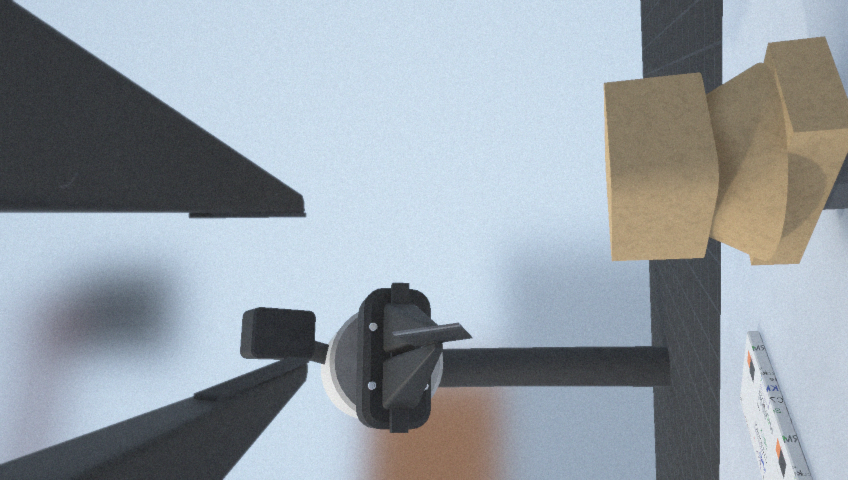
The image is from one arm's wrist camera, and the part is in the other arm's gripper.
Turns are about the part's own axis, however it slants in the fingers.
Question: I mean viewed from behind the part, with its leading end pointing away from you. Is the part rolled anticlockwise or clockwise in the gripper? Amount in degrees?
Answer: Clockwise, 7°
